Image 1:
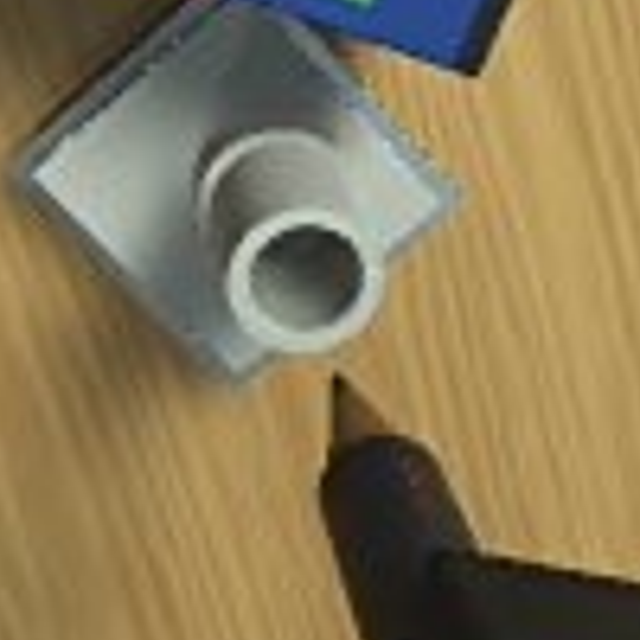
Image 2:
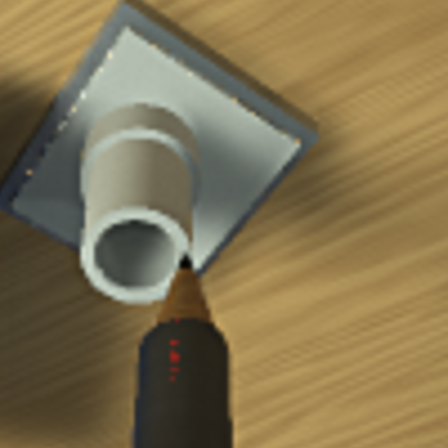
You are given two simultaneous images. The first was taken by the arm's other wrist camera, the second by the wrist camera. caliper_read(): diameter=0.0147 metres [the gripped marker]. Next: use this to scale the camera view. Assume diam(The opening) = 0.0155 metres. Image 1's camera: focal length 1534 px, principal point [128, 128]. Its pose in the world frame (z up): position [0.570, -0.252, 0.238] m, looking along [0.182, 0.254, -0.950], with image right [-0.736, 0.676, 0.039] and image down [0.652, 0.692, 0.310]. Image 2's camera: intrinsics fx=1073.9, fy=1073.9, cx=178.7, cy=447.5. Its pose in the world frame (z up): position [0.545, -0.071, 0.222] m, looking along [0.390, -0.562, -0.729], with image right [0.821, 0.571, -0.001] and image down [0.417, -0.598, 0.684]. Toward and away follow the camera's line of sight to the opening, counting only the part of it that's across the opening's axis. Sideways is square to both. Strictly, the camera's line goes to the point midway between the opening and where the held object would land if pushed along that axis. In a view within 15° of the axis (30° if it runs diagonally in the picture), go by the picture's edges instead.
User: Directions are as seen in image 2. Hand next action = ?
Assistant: Move the gripped marker 9 mm left and 6 mm away from the camera. Then slide it straight in.
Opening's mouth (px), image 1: [305, 281]
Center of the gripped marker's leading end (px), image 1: [336, 377]
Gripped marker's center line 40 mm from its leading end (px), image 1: [402, 546]
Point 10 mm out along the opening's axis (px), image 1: [317, 312]
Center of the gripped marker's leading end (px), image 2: [185, 256]
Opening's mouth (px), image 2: [136, 257]
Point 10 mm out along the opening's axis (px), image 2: [134, 287]
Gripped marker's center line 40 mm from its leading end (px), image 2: [183, 399]
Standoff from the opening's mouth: 8 mm
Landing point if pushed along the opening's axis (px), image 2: [185, 232]
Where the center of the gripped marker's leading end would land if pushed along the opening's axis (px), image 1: [326, 350]
